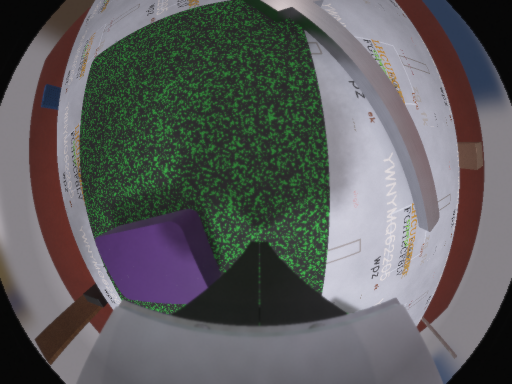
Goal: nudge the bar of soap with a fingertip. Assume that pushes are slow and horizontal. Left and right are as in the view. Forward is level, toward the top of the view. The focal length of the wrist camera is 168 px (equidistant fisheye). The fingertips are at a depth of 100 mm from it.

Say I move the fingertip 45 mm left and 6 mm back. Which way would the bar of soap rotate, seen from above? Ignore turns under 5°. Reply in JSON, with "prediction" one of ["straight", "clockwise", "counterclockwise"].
{"prediction": "straight"}

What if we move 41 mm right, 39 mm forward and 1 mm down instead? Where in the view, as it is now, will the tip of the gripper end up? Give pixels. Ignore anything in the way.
[327, 180]
